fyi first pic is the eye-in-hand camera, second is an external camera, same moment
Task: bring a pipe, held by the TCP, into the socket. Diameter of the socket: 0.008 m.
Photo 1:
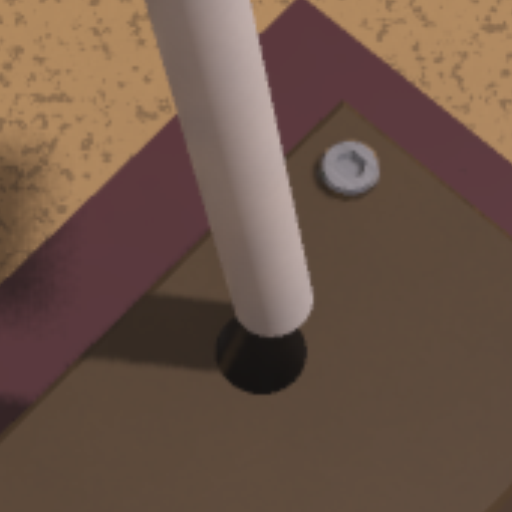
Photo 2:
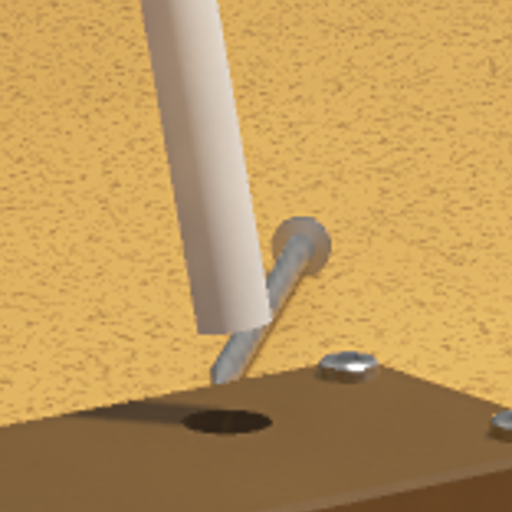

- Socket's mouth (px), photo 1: (260, 351)
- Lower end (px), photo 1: (273, 300)
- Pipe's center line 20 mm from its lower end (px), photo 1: (243, 183)
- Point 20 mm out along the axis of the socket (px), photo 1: (278, 255)
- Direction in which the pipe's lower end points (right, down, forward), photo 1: [0.24, 0.33, 0.91]
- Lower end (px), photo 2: (234, 326)
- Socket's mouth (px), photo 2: (226, 421)
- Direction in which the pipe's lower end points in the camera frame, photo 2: [0.16, 0.98, 0.12]
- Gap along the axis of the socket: 8.3 mm
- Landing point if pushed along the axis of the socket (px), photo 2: (234, 418)
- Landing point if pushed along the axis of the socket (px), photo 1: (266, 339)
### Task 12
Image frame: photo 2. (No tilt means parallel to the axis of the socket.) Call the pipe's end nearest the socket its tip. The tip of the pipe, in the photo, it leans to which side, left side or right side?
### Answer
right
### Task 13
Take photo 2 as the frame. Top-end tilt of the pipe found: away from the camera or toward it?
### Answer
The top end is tilted 5.0° away from the camera.
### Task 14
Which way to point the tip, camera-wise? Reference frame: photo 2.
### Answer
Away from the camera.
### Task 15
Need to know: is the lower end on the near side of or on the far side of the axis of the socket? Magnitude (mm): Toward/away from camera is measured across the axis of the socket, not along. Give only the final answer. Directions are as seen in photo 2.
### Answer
1.1 mm to the far side
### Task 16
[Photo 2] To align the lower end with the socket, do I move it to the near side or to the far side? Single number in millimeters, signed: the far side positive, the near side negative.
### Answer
-1.1
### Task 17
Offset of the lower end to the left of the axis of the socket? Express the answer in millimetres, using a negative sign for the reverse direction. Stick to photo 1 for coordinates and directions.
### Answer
-0.3
